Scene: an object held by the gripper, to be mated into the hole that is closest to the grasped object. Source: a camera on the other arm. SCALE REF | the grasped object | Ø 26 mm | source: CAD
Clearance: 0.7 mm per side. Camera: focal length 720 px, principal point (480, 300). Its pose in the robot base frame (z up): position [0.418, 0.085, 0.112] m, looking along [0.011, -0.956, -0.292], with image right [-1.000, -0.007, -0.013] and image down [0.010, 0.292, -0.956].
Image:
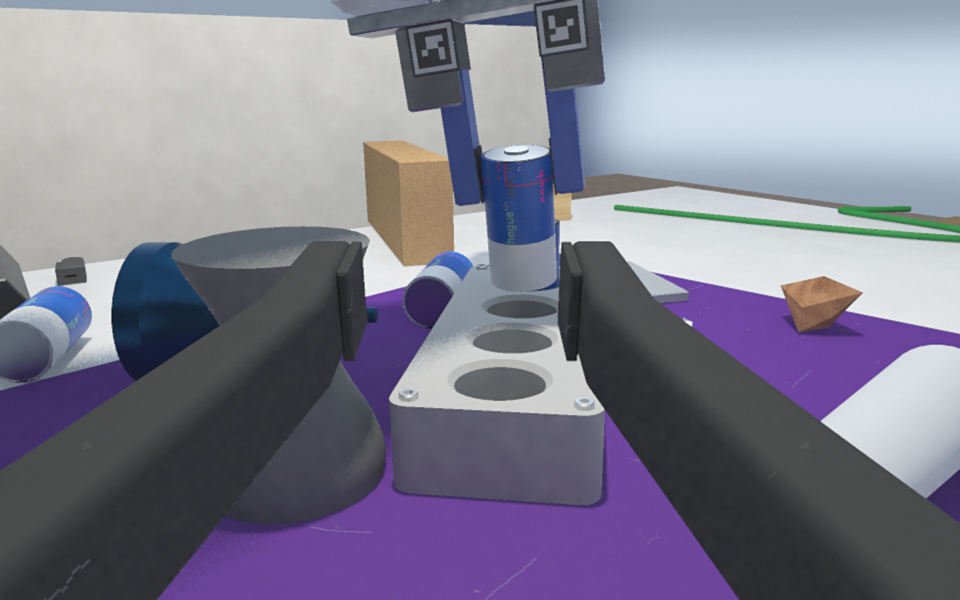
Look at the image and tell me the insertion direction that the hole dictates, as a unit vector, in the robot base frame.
[0.00, 0.00, -1.00]
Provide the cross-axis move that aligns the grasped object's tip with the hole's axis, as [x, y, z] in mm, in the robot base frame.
[0.9, 4.7, 0.0]
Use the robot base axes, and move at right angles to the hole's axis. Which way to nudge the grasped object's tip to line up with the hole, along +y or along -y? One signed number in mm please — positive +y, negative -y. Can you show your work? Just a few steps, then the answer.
Move right ≈ -0.7 mm, along [-1.00, 0.05, 0.00]
Move farther from the camera ≈ -4.8 mm, along [-0.05, -1.00, 0.00]
y: -0.7 × 0.05 + -4.8 × -1.0 = 4.8 mm
Final answer: 4.8
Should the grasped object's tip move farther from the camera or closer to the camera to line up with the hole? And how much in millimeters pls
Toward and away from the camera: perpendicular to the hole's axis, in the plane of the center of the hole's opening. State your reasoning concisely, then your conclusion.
Bottom at (523, 278), hole at (521, 305)
Gap along the axis ≈ 9.7 mm
Pushed straight in, it lands at (523, 302)
Its miss has a component of 3.6 px farther from the camera
Scale that way ≈ 0.76 px/mm
Offset = 3.6 / 0.76 = 4.7 mm
Final answer: Closer, 4.7 mm
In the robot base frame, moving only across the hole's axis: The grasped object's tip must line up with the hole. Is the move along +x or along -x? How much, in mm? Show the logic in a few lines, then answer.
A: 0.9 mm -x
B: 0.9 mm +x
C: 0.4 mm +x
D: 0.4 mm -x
Move right ≈ -0.7 mm, along [-1.00, 0.05, 0.00]
Move farther from the camera ≈ -4.8 mm, along [-0.05, -1.00, 0.00]
x: -0.7 × -1.0 + -4.8 × -0.05 = 0.9 mm
Final answer: B
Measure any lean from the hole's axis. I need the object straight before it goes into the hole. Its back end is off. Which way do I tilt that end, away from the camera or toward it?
Away from the camera.
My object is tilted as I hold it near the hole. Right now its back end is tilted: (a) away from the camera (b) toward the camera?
b
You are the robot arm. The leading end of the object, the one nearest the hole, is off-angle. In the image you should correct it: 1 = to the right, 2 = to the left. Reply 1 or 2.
2
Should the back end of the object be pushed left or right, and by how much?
Right, 3°
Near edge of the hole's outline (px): (521, 316)
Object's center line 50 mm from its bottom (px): (516, 152)
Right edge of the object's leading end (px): (556, 277)
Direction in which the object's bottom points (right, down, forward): [0.08, 0.91, 0.42]
